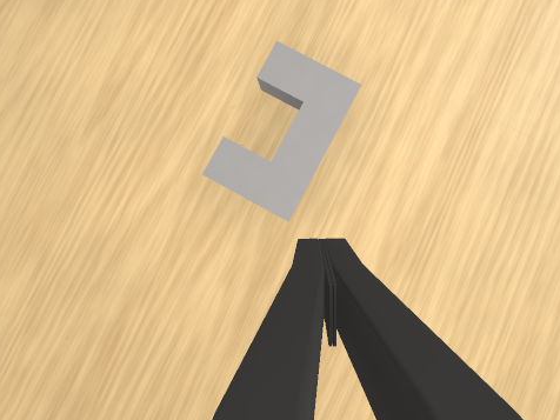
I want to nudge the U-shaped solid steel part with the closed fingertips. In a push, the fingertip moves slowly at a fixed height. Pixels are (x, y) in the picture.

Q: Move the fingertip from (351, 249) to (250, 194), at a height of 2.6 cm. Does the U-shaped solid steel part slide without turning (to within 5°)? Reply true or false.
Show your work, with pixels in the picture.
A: In the picture, it goes mostly left.
The center of mass is at (289, 135).
The push's line passes below the center of mass.
Pushing left, below the center of mass, turns it clockwise.
Answer: false
